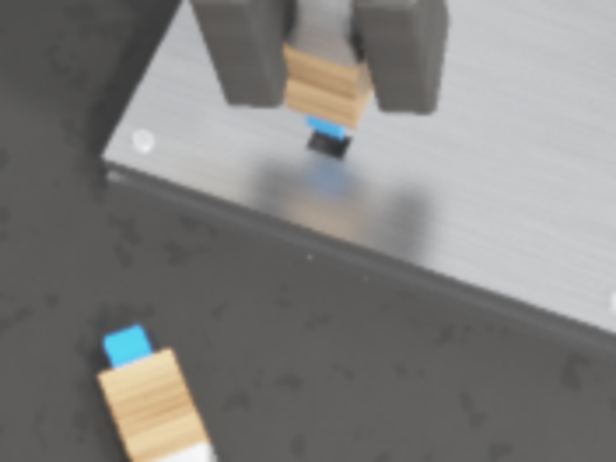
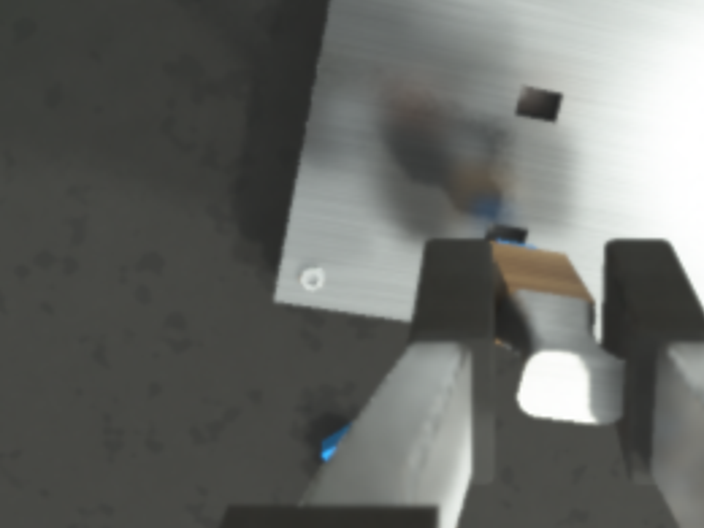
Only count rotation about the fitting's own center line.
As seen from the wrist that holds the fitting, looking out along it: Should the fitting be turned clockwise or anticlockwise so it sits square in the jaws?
anticlockwise
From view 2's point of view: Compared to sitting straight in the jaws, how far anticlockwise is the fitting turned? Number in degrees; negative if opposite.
-13
